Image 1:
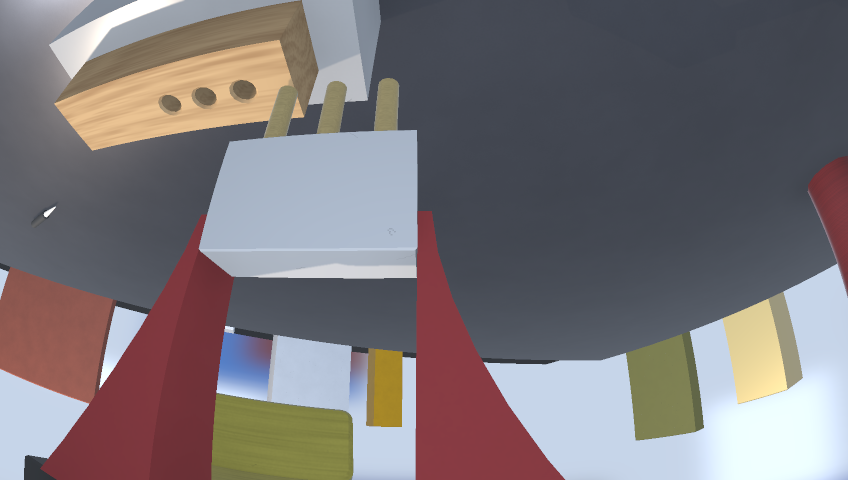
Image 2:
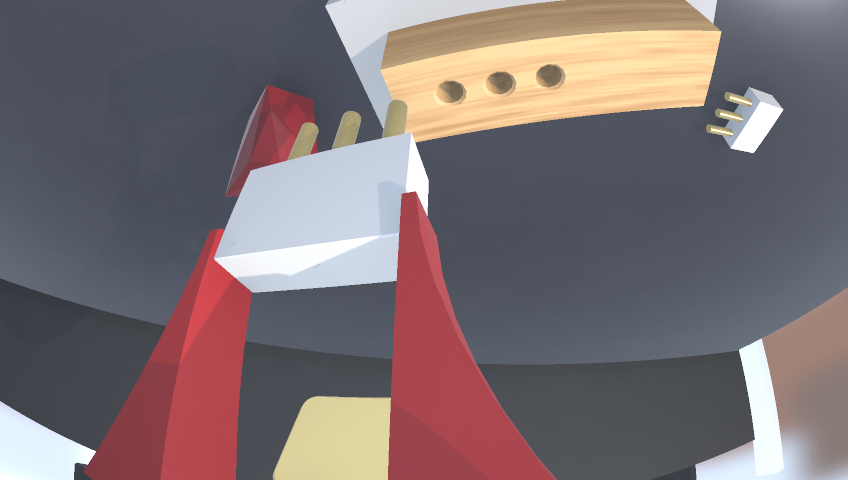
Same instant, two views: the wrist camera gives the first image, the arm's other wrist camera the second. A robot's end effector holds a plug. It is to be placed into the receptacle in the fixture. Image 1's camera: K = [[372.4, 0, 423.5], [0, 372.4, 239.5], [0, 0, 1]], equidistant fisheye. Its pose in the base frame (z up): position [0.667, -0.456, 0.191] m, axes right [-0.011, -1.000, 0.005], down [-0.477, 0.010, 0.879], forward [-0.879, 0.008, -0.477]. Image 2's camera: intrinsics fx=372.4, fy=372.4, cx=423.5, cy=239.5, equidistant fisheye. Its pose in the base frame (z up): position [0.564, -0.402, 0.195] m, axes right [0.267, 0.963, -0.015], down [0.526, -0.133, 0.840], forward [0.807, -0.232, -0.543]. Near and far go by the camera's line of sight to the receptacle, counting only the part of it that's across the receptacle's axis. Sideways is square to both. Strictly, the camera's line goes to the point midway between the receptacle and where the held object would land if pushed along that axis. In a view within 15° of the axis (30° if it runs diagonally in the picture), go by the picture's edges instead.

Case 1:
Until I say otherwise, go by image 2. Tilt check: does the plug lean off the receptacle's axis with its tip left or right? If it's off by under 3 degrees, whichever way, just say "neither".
neither
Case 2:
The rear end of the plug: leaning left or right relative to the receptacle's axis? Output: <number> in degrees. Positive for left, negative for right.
1
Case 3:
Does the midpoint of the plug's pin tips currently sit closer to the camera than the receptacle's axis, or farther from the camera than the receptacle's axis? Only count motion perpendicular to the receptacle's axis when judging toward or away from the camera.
Farther
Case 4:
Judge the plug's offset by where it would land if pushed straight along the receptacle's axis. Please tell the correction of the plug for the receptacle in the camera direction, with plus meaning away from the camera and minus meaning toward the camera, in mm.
-9.9 mm
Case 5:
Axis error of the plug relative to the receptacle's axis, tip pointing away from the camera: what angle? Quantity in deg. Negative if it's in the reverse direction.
3
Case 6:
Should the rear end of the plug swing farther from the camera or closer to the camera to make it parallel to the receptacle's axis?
Farther
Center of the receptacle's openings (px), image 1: [204, 98]
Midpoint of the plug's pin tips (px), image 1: [337, 88]
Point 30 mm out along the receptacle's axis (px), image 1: [160, 192]
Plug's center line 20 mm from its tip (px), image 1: [324, 155]
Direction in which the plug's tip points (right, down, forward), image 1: [-0.01, -0.90, 0.43]
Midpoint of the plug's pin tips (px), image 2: [351, 118]
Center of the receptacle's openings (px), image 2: [499, 85]
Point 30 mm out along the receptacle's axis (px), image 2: [520, 178]
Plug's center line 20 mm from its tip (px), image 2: [335, 174]
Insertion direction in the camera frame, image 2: [0.01, -0.84, 0.54]
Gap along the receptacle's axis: 2.0 mm
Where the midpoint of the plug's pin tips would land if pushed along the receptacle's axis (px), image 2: [352, 113]
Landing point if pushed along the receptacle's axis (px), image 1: [338, 83]
